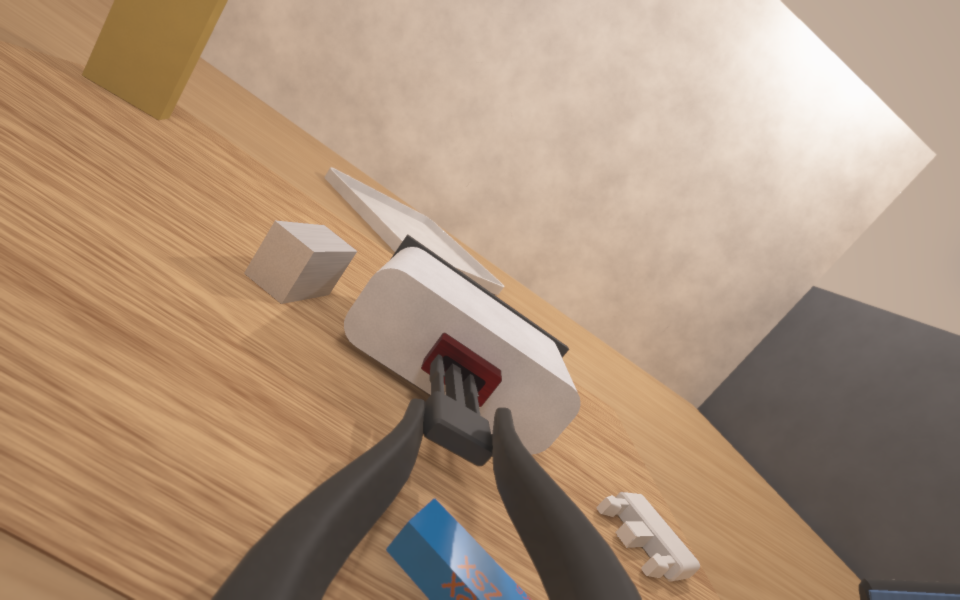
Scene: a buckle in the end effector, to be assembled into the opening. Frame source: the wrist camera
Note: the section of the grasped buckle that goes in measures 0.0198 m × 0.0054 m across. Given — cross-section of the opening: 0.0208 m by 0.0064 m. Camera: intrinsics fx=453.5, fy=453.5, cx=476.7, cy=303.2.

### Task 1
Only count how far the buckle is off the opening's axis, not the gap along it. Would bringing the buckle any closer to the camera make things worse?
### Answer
Yes
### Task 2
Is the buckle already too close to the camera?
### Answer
Yes
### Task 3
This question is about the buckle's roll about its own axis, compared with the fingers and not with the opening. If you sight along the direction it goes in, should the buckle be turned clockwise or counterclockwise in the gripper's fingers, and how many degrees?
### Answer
Counterclockwise, 32 degrees
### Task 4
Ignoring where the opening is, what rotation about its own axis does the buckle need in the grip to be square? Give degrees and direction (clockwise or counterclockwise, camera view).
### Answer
32° counterclockwise
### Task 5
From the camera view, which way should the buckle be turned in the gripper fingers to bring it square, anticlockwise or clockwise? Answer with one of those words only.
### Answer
anticlockwise
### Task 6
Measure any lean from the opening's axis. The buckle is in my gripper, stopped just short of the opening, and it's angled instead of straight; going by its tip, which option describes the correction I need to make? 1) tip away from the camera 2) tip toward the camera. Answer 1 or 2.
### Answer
1
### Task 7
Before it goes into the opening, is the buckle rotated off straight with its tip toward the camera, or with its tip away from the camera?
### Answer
It's rotated with its tip toward the camera.
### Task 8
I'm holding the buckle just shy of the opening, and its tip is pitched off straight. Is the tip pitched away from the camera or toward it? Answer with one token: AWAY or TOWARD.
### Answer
TOWARD
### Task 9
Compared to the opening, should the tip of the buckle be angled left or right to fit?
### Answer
Right.
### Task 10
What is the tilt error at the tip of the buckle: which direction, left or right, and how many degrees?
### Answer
Left, 7°
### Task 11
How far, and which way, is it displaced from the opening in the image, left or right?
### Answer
3.9 mm left
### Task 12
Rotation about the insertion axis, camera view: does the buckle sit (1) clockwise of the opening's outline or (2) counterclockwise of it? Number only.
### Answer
1
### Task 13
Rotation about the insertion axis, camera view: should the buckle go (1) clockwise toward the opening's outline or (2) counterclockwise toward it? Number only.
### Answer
2
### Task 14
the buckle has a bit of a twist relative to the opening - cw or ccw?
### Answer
cw
